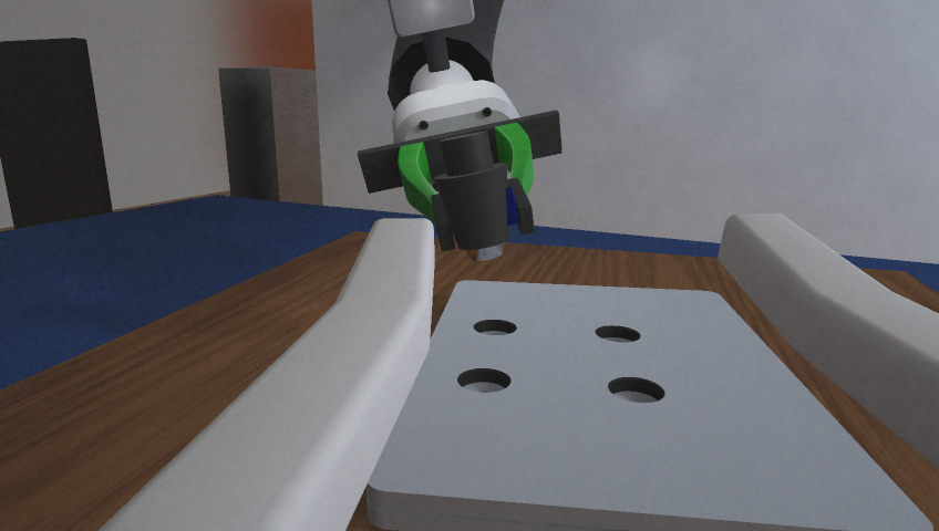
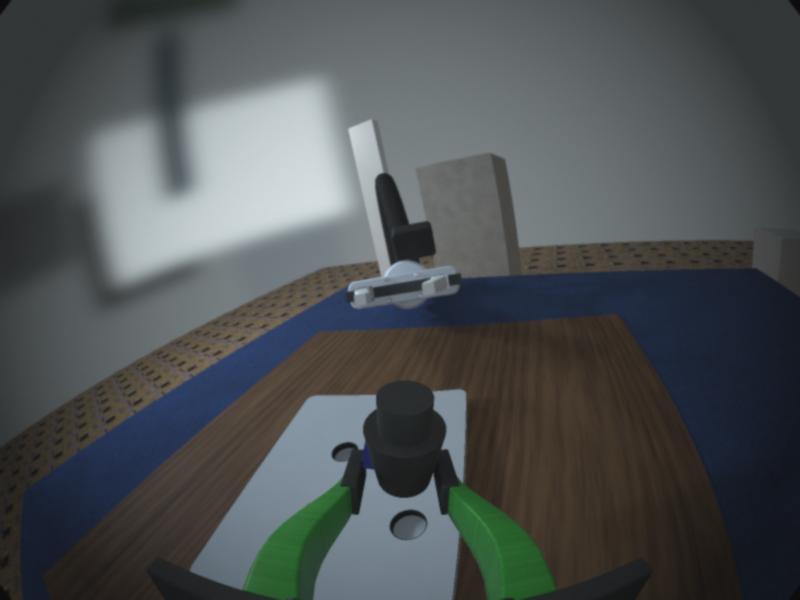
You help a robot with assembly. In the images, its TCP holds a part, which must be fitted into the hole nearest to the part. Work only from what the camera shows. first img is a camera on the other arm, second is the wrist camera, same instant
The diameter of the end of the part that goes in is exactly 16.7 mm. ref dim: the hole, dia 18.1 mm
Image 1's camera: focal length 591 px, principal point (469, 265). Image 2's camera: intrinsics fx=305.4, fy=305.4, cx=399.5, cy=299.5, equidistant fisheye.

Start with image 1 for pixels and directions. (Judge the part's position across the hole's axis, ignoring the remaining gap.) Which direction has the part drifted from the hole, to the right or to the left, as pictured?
It has drifted to the left.

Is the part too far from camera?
No

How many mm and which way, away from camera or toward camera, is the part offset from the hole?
2.3 mm toward the camera.

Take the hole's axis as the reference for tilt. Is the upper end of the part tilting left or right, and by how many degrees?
Left, 12 degrees

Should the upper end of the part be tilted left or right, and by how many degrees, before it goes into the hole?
Right, 12 degrees
